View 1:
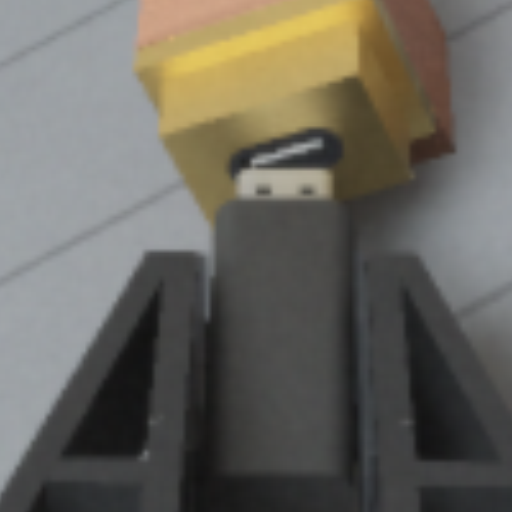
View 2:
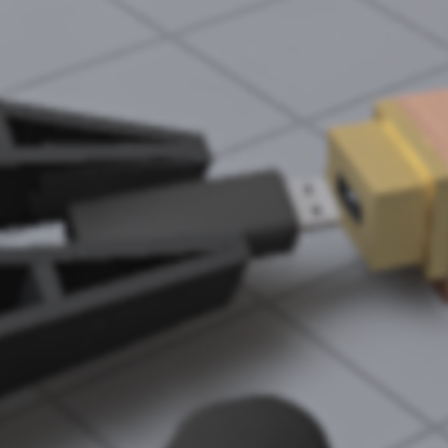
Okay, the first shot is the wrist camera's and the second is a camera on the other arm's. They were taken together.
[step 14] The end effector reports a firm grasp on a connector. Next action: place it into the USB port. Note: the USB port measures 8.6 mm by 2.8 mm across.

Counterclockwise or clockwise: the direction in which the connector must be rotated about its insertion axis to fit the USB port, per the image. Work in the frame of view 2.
counterclockwise
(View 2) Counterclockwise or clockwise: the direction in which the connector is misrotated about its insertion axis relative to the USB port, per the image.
clockwise
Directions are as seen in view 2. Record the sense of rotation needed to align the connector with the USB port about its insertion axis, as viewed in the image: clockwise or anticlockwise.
anticlockwise
